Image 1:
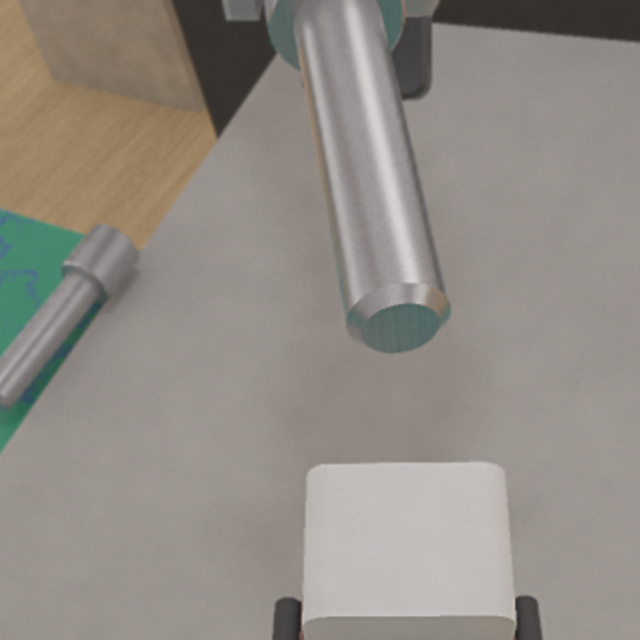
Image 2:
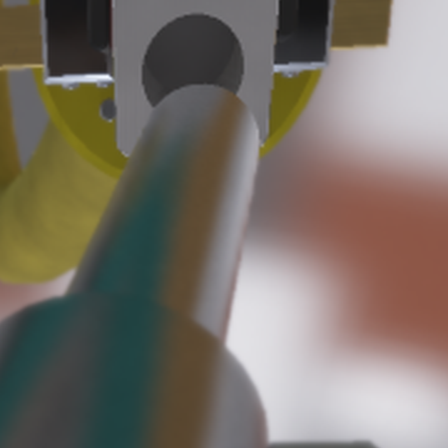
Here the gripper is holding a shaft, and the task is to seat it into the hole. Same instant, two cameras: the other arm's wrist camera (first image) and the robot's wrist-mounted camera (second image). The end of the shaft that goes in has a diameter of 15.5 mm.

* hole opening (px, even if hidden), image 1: [403, 510]
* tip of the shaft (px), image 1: [400, 329]
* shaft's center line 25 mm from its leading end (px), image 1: [374, 201]
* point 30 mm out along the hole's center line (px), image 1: [399, 329]
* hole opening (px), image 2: [192, 71]
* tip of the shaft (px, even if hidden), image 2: [200, 143]
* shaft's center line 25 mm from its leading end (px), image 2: [177, 217]
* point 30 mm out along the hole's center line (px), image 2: [200, 133]
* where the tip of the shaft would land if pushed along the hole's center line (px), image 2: [193, 82]
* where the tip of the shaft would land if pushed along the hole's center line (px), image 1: [404, 505]

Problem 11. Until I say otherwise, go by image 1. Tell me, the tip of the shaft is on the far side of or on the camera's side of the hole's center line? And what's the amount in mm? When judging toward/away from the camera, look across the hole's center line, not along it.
camera's side, 1.6 mm

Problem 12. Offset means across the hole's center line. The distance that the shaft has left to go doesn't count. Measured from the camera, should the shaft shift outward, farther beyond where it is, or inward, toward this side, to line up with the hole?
Outward

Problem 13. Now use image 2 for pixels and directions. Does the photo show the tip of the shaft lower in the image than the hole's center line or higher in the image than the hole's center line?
lower
